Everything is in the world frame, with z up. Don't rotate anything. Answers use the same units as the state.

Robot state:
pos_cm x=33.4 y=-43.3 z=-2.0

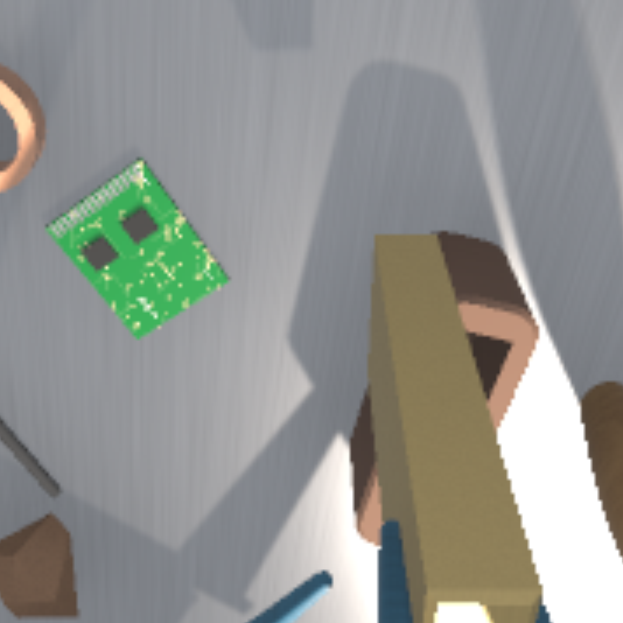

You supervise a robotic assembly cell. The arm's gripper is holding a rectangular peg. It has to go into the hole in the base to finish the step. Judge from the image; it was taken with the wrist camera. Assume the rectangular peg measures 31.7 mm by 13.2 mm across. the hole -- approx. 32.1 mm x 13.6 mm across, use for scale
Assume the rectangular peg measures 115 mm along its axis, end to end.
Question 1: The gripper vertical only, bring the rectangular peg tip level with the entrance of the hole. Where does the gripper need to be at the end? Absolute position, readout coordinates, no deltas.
x=33.4 y=-43.3 z=-3.1

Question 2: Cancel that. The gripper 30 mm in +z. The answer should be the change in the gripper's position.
x=0.0 y=0.0 z=3.0
